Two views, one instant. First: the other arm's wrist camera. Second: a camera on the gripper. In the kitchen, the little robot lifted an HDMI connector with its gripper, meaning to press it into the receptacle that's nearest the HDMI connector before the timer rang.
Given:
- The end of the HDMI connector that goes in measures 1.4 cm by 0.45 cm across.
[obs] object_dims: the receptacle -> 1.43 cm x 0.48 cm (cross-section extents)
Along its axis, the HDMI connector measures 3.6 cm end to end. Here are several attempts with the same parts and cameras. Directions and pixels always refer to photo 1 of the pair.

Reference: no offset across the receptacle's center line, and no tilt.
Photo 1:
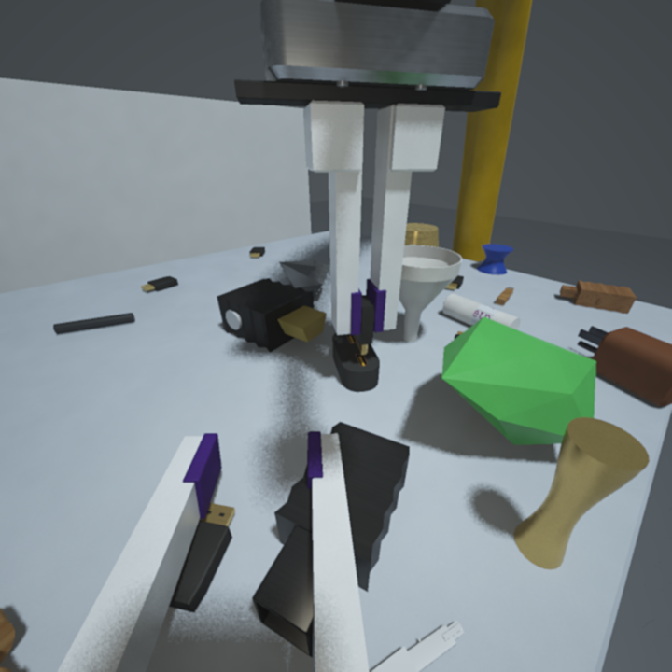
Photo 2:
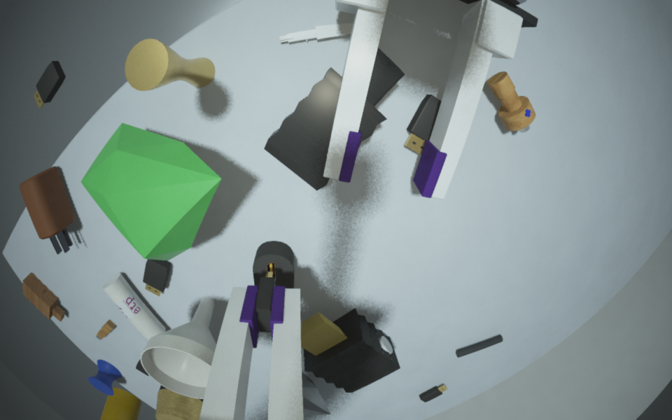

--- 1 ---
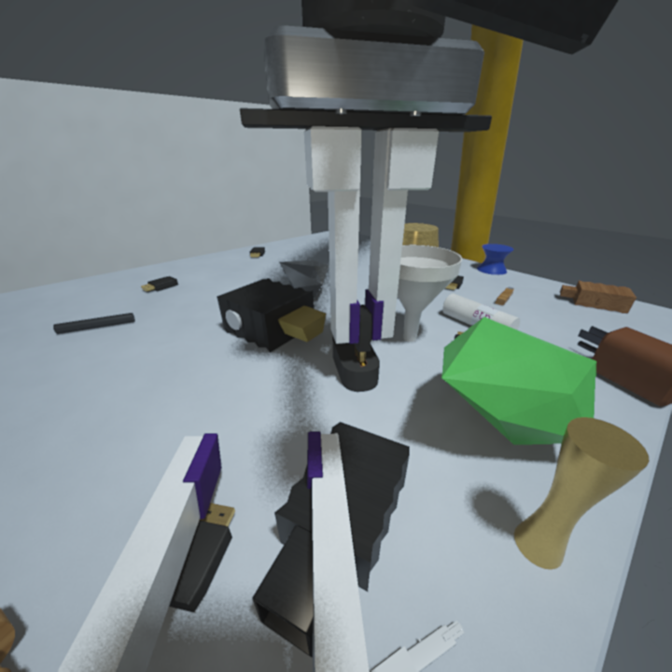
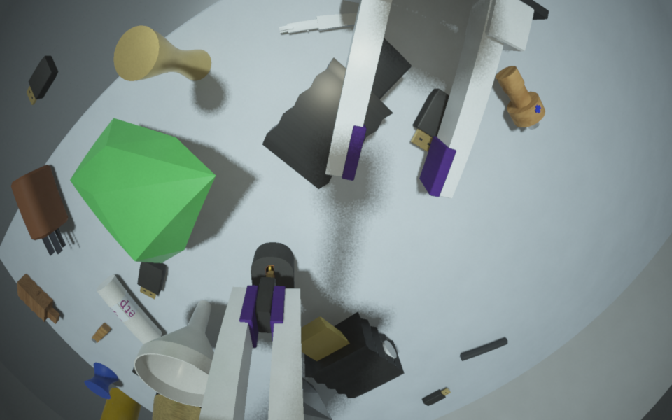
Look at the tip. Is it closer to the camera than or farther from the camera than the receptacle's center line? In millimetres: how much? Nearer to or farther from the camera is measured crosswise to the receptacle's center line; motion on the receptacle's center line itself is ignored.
2 mm farther

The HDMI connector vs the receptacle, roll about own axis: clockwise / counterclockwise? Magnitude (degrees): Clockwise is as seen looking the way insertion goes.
0°

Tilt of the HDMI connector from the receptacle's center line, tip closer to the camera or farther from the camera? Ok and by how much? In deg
4° closer

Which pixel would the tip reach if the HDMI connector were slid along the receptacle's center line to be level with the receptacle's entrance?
[360, 357]

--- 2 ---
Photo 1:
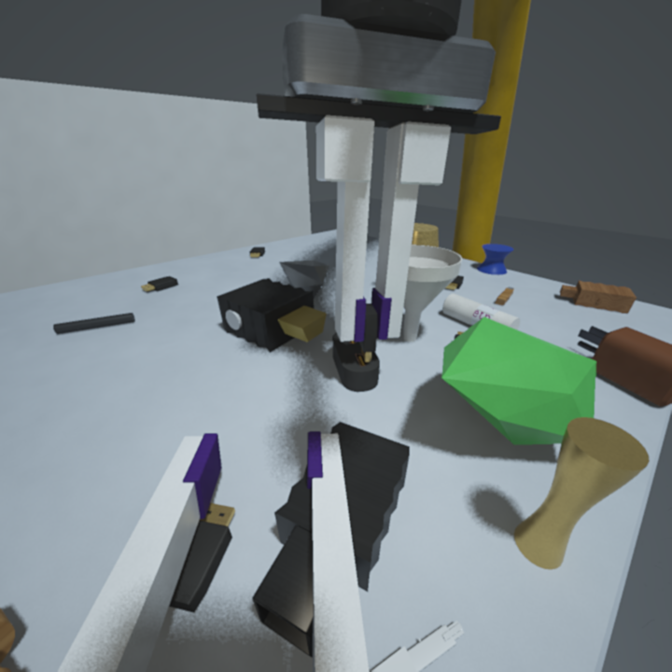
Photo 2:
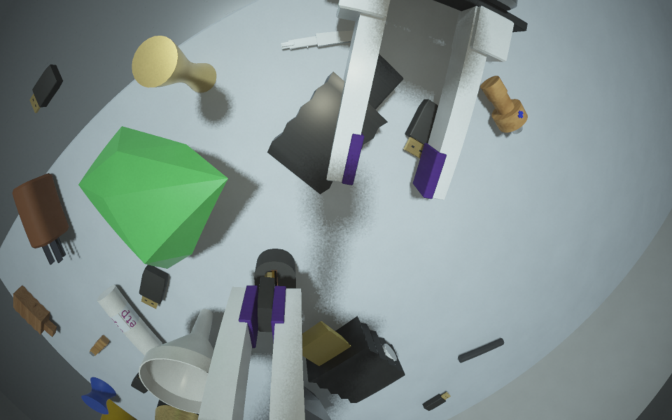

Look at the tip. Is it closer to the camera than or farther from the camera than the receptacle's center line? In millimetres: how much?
0 mm

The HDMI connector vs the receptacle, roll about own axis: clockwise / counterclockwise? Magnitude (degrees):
4° clockwise

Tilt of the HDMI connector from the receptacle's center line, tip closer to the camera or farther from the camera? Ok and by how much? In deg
2° closer

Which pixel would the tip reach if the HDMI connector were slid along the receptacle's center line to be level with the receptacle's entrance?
[366, 360]
